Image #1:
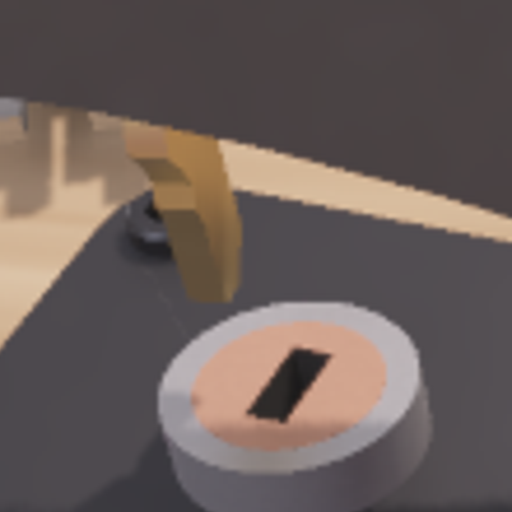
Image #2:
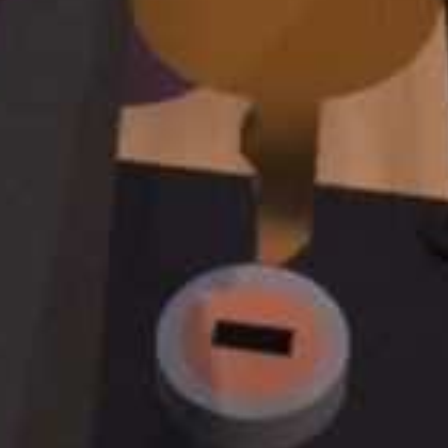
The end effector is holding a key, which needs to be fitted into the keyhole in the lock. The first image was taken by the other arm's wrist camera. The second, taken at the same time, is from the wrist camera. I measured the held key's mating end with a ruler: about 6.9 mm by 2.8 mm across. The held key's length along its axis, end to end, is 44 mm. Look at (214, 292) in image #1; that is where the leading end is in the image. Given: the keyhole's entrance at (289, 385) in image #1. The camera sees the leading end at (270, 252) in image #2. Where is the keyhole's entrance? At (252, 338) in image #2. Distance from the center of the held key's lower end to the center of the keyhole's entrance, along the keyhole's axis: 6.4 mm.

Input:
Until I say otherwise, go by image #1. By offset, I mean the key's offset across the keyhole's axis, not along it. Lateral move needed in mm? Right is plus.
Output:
3.2 mm
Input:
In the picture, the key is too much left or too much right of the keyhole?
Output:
Too much left
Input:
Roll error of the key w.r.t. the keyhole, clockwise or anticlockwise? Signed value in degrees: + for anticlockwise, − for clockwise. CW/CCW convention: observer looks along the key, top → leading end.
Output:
8
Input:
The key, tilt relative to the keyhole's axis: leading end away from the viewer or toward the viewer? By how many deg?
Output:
2° toward
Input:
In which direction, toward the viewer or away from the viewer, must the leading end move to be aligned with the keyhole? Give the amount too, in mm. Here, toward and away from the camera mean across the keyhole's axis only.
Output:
3.3 mm toward
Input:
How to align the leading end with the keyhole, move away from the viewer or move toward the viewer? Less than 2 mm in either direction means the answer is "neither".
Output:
Toward
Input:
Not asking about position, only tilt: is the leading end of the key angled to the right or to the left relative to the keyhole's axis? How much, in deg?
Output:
1° right
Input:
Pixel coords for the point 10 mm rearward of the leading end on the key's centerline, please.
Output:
(178, 169)
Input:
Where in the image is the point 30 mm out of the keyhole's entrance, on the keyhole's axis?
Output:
(196, 12)
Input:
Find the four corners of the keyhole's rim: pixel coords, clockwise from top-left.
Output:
(293, 346), (334, 355), (285, 424), (243, 415)
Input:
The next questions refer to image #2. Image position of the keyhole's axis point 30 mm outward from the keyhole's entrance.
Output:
(259, 89)
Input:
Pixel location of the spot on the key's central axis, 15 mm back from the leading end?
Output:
(277, 126)
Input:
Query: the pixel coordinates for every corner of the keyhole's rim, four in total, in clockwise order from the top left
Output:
(215, 319), (294, 330), (290, 357), (210, 346)
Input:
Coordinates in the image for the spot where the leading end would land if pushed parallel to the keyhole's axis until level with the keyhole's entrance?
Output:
(268, 300)
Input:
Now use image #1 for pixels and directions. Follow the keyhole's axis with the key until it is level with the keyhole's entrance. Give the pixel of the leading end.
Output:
(233, 365)
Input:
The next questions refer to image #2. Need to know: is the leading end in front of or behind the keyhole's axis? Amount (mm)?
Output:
4.4 mm behind
